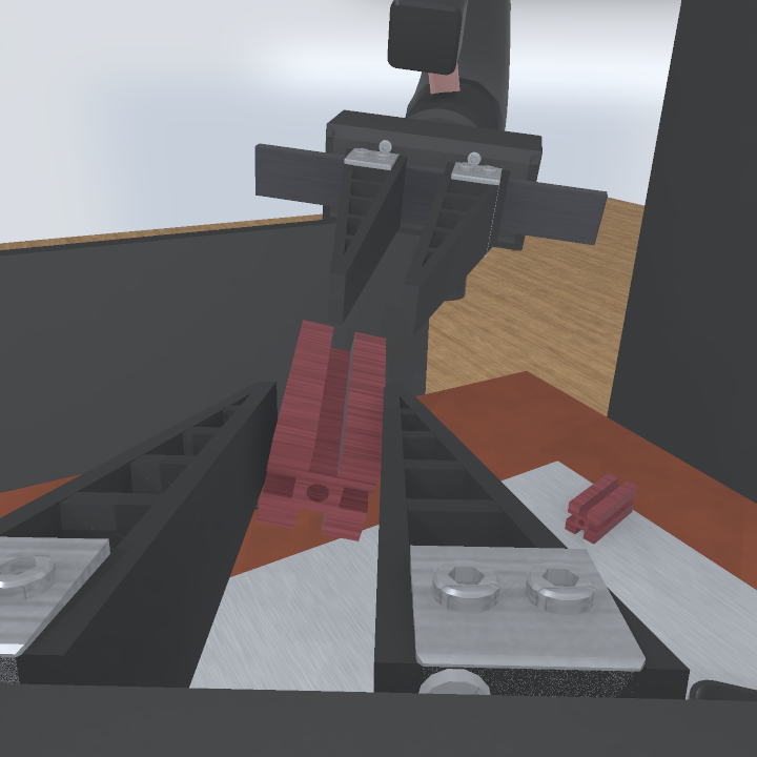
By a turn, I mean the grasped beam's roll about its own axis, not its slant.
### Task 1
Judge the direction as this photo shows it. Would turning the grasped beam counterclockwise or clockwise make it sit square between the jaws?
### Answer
counterclockwise
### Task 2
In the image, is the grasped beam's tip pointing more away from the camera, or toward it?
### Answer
away
